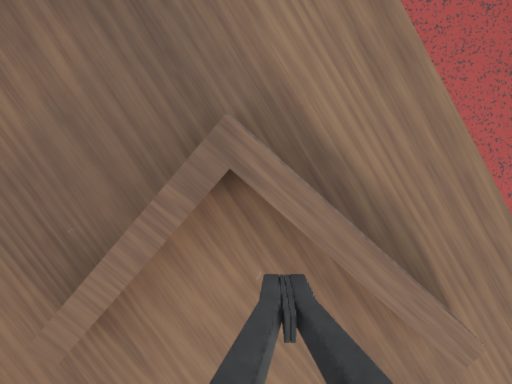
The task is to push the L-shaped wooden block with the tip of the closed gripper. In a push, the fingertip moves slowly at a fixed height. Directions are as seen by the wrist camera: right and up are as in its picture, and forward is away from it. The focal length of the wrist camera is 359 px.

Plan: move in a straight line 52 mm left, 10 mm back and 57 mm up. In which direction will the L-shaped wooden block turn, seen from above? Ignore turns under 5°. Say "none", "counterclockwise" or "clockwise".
none

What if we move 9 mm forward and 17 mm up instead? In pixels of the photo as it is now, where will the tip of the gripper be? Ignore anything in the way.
(282, 245)

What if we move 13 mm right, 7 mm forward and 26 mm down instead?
(309, 333)

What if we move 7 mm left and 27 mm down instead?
(269, 343)
